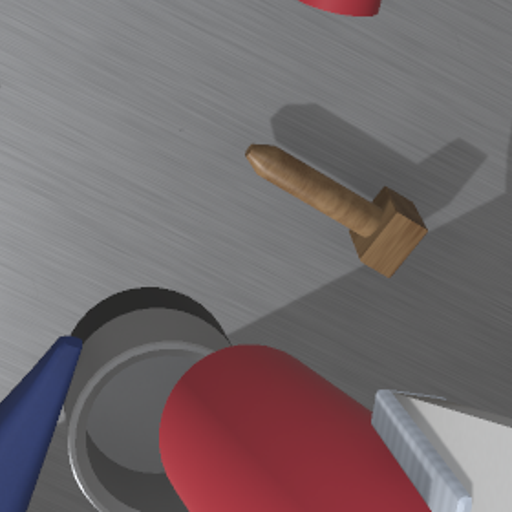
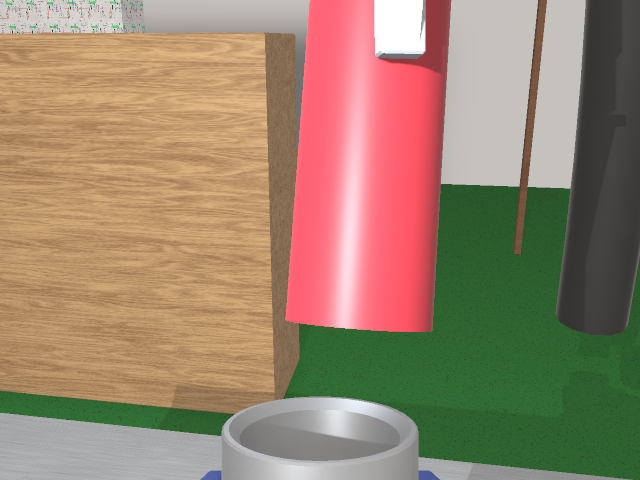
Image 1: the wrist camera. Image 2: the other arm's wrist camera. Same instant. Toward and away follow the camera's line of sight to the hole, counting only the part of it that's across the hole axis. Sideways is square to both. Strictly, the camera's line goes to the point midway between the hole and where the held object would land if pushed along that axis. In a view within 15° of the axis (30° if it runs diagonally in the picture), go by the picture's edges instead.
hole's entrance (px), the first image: (169,440)
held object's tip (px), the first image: (246,434)
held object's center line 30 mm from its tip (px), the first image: (309,497)
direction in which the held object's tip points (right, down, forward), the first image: [-0.14, 0.00, 0.99]
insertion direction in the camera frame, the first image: [-0.04, -0.09, 0.99]
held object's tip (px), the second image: (358,324)
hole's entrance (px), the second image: (320,424)
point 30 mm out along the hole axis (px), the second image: (320,268)
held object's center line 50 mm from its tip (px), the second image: (373,89)
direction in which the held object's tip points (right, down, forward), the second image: [-0.07, 0.99, -0.07]
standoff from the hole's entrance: 17.2 mm
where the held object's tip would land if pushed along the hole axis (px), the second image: (358,406)
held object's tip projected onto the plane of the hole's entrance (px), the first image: (228,396)
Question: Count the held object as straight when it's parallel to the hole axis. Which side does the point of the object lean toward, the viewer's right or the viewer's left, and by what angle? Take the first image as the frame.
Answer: The viewer's left, 7.5°
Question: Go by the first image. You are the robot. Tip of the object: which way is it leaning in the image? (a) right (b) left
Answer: b
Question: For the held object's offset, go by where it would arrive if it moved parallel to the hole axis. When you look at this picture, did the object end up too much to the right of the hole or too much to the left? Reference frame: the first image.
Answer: right
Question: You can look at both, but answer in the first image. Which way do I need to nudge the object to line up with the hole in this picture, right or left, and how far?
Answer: Left, 13.1 mm
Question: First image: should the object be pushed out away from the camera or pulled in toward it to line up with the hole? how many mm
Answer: pushed out away from the camera, 3.5 mm
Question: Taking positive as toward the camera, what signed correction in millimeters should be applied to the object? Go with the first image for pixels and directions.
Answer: -3.5 mm
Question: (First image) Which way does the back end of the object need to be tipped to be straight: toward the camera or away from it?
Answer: The back end needs to be tipped away from the camera.
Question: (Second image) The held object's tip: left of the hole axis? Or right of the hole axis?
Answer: right
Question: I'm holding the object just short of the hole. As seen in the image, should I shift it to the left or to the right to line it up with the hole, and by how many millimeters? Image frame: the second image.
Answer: To the left, 7.6 mm
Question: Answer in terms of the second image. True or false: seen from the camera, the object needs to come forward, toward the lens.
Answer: True
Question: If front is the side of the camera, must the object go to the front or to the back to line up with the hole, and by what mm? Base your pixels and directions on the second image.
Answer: To the front, 11.2 mm.
